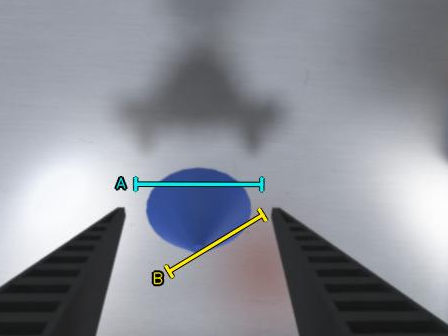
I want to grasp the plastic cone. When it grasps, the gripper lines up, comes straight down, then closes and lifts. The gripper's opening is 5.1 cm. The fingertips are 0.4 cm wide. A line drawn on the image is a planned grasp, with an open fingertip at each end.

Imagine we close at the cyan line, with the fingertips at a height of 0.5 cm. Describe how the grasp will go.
It slips out as the fingers close.
